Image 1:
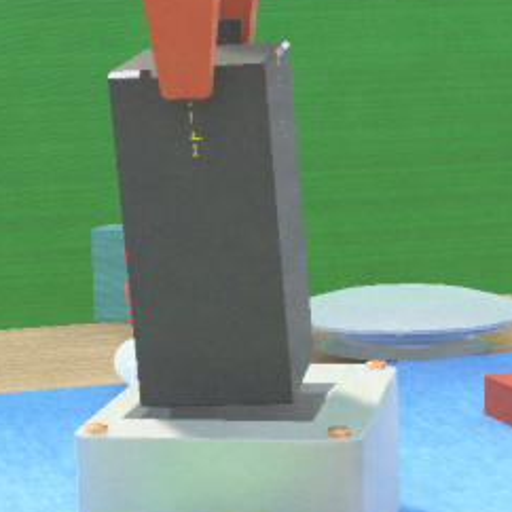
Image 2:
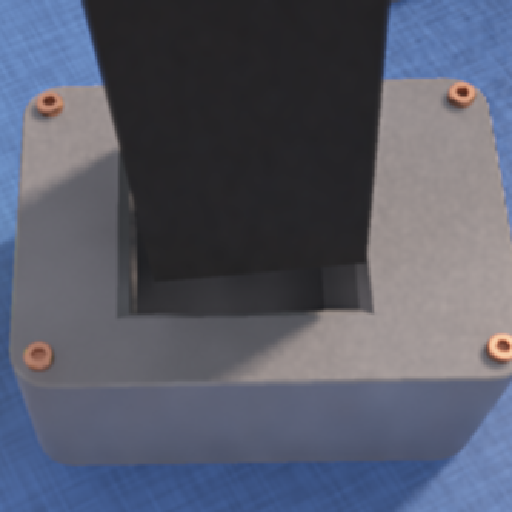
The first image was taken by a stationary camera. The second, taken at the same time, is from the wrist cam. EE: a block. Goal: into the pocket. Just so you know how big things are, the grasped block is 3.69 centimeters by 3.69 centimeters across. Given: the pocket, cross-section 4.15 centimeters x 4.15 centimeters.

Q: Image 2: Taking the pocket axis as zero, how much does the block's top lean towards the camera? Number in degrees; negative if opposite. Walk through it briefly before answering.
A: Bottom at (254, 190)
30 mm back along its center line: (243, 61)
If it were straight, that would be at (268, 64)
The difference has a component of 3.0 px further from the camera
At about 5.06 px/mm, that's 3.0 / 5.06 = 0.6 mm
Its top leans asin(0.6 / 30) = 1° that way, so its bottom points nearer to the camera
So: -1
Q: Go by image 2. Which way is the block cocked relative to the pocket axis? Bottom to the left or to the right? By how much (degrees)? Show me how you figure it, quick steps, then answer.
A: Bottom at (254, 190)
30 mm back along its center line: (243, 61)
If it were straight, that would be at (268, 64)
The difference has a component of 25.1 px to the left
At about 6.54 px/mm, that's 25.1 / 6.54 = 3.8 mm
Its top leans asin(3.8 / 30) = 7° that way, so its bottom points to the right
So: 7° right
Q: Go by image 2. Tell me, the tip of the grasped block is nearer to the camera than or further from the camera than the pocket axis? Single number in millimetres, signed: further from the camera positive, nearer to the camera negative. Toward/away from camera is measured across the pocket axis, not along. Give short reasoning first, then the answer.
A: Image 2: bottom at (254, 190), pocket at (240, 209)
Image 1: bottom at (230, 381), pocket at (233, 400)
Let g be the gap along the axis, d the offset away from image 2's camera, and s the offset to the right in image 2
s ≈ 2.2 mm
In image 2 it looks 3.6 mm out along the axis: 0.6 g + 0.8 d - 0.01 s = 3.6
In image 1 it looks 4.5 mm out along the axis: 0.98 g + 0.06 d + 0.19 s = 4.5
Solving: g = 4.1 mm, d = 1.5 mm
So: 1.5
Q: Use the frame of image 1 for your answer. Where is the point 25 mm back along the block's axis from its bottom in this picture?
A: (221, 283)
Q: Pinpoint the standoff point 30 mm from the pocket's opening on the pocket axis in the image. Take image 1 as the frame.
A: (230, 278)
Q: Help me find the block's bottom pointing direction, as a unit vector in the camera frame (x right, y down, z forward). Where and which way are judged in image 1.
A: [0.09, 0.98, 0.17]
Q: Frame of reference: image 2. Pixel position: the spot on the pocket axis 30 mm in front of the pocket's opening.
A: (251, 90)
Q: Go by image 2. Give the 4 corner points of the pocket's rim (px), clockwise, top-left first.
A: (129, 122), (343, 118), (361, 304), (128, 308)
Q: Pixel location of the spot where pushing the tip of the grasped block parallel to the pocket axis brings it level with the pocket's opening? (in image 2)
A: (252, 204)
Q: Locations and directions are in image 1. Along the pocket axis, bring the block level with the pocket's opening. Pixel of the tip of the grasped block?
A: (230, 398)
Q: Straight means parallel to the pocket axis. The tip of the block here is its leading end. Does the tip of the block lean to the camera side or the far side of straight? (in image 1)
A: It leans to the far side, by 7°.
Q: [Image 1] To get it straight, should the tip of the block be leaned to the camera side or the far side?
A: Lean it 7° to the camera side.
